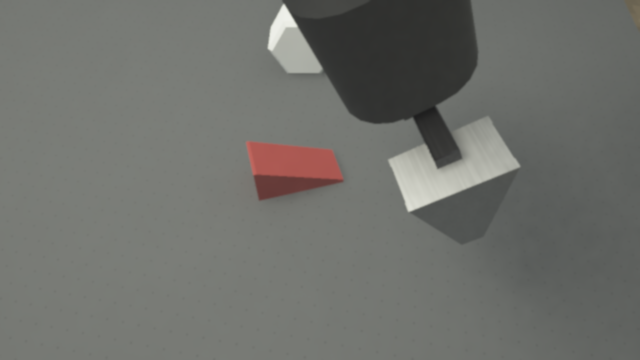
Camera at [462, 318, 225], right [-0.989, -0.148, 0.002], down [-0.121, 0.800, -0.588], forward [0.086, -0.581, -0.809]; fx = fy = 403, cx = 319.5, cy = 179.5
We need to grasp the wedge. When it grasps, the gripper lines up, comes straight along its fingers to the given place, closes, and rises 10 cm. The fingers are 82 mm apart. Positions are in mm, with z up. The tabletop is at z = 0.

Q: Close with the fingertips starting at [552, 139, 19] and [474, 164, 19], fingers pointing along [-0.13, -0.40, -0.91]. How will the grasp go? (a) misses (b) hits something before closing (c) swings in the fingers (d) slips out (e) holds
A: d
